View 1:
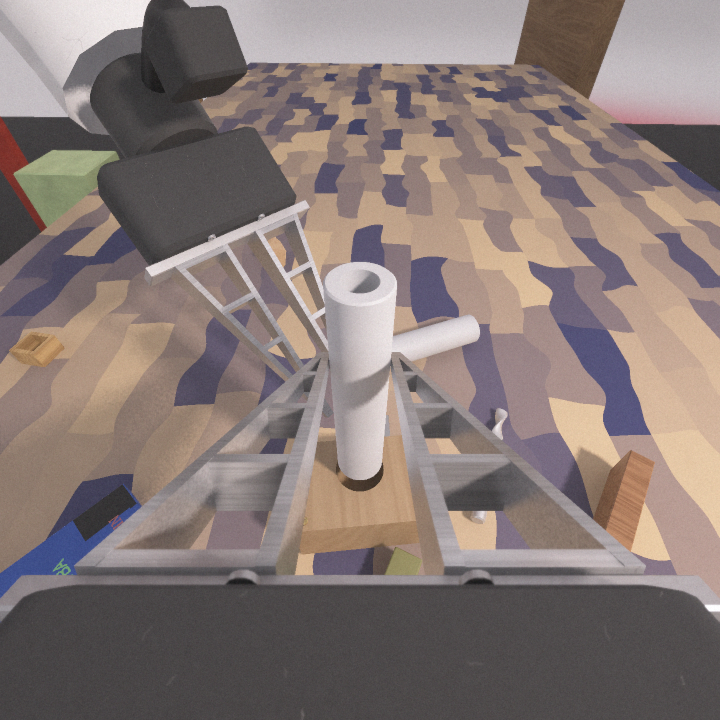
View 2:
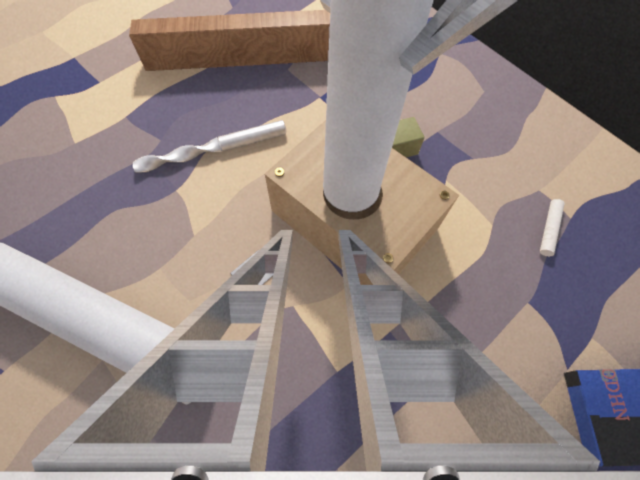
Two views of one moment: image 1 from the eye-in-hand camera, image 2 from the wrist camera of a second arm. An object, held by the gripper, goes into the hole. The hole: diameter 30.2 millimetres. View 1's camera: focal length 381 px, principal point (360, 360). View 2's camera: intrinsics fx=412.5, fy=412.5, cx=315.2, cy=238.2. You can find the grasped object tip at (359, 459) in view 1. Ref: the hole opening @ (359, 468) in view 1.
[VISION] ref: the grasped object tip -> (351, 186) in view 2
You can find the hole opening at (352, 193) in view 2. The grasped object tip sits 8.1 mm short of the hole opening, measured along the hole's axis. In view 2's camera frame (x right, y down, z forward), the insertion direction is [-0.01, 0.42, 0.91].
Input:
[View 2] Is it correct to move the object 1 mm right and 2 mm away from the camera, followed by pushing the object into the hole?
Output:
Yes. It's already straight, so go ahead.
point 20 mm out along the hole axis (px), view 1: (359, 452)
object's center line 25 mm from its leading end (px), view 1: (359, 437)
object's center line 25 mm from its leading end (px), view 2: (356, 155)
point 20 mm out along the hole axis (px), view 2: (356, 170)
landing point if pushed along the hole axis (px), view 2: (350, 195)
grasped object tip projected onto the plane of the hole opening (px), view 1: (359, 465)
